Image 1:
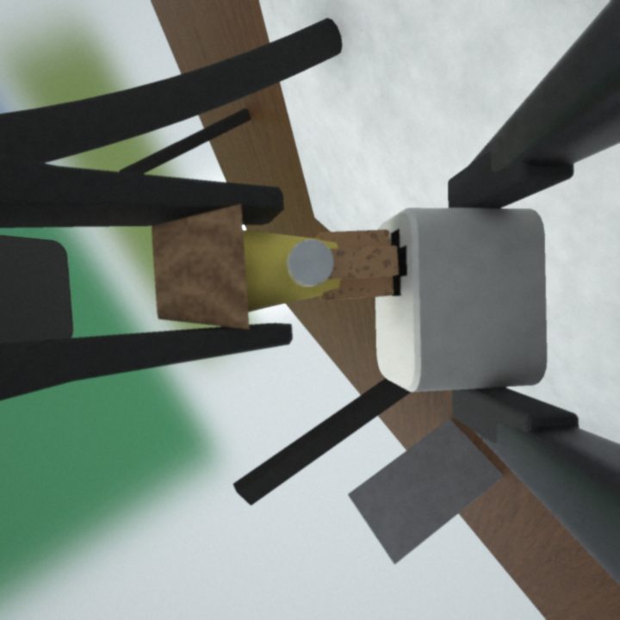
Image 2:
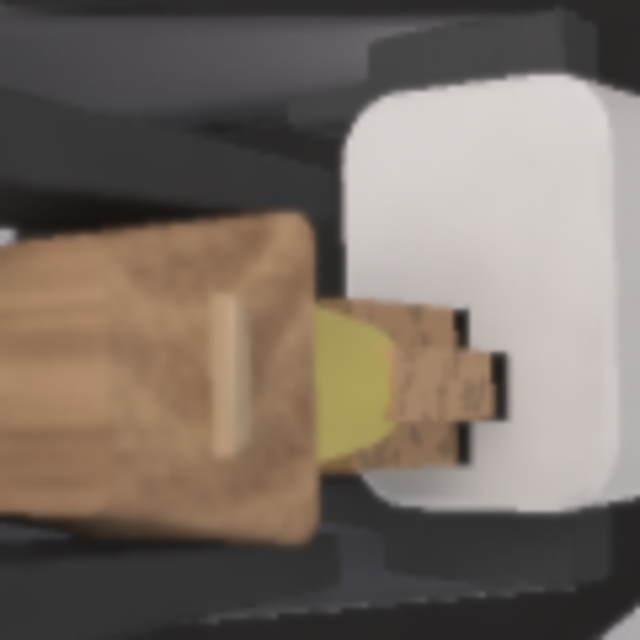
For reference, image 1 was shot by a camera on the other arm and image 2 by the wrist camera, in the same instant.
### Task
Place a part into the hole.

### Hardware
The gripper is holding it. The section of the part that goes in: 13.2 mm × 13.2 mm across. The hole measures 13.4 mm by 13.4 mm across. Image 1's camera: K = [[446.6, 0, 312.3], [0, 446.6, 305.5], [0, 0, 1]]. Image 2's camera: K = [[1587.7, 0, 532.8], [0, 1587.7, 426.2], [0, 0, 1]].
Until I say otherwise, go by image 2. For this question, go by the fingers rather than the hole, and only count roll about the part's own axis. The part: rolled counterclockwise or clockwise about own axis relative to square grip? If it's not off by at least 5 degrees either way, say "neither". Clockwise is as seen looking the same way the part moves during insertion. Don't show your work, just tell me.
neither
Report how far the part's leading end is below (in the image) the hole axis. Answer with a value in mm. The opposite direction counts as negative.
-0.1
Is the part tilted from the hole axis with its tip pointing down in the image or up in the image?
down
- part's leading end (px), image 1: [387, 263]
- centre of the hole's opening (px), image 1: [395, 263]
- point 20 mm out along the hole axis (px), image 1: [298, 264]
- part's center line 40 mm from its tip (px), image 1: [185, 274]
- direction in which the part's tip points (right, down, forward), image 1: [0.99, -0.07, 0.15]
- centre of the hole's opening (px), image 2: [441, 388]
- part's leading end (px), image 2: [429, 388]
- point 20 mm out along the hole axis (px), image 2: [291, 395]
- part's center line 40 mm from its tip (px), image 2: [61, 379]
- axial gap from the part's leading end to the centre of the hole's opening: 1.8 mm
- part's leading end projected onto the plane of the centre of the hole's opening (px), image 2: [441, 387]
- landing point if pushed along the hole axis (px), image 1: [395, 263]
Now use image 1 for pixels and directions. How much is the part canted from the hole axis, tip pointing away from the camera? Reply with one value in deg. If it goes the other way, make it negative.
1
